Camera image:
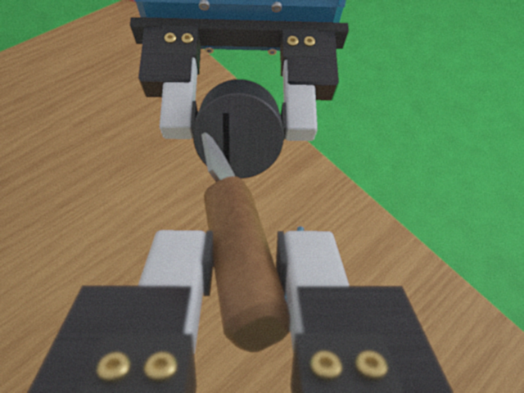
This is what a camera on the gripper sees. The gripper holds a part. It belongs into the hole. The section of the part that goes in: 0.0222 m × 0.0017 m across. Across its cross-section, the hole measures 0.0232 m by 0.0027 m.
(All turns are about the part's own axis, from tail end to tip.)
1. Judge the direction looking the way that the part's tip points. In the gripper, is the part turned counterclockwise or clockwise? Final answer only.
Counterclockwise
